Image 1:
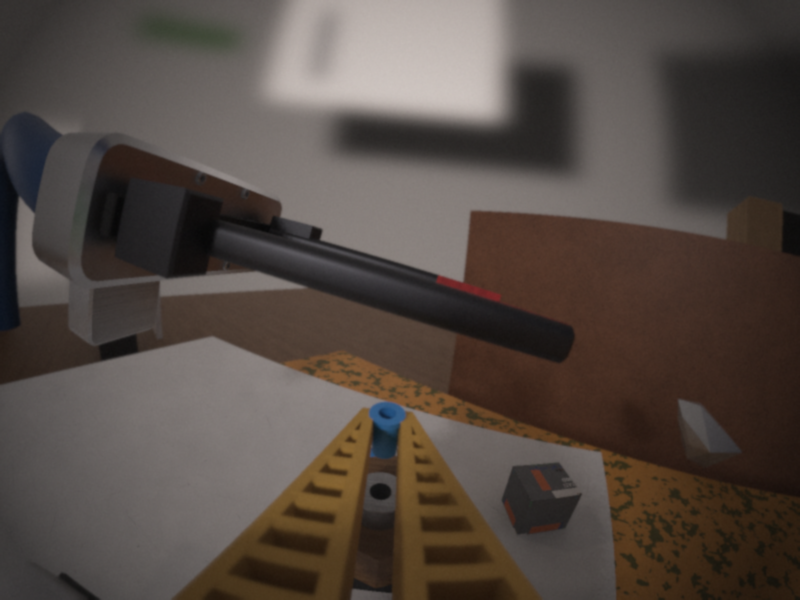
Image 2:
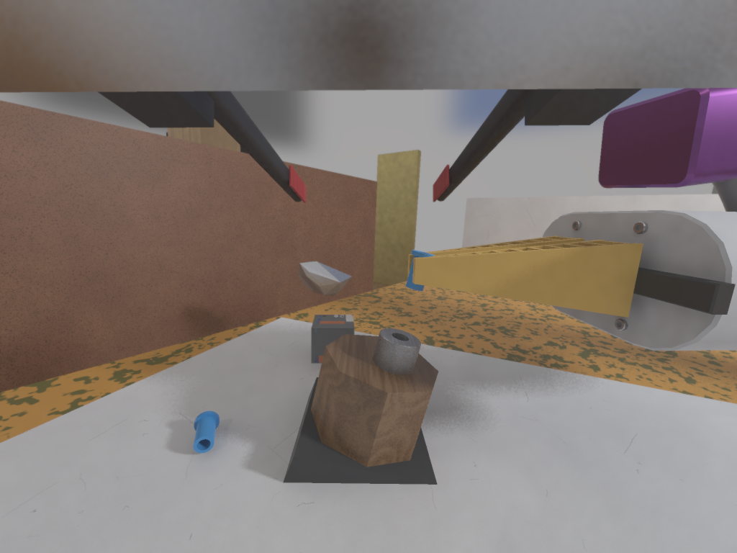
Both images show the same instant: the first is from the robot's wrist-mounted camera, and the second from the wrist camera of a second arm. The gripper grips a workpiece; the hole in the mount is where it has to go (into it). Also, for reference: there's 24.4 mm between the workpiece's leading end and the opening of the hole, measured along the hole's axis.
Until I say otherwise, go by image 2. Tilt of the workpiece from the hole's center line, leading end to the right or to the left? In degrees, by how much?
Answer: 0°
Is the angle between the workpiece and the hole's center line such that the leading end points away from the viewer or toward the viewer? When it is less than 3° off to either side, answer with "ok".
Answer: ok
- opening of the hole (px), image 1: (380, 491)
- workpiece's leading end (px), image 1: (384, 450)
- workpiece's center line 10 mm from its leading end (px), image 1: (386, 429)
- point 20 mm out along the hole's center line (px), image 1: (383, 458)
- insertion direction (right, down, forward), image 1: [-0.08, 0.93, 0.36]
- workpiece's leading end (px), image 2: (414, 288)
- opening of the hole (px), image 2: (400, 336)
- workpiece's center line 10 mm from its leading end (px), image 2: (420, 267)
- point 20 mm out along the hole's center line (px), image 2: (411, 297)
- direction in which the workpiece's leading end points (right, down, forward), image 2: [-0.24, 0.95, 0.18]
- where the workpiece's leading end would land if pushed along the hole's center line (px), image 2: (400, 336)
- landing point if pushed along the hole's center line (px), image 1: (380, 491)
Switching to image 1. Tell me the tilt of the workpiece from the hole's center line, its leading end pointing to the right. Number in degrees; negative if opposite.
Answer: 0
